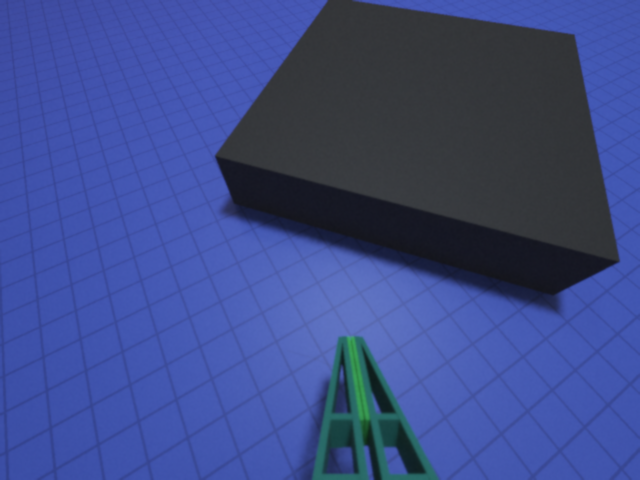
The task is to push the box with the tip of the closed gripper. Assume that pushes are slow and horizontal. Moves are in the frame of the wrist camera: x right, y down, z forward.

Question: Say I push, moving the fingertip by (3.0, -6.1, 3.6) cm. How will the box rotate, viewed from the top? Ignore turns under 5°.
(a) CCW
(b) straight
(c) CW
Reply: b

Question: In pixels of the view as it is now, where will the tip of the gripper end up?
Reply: (409, 179)
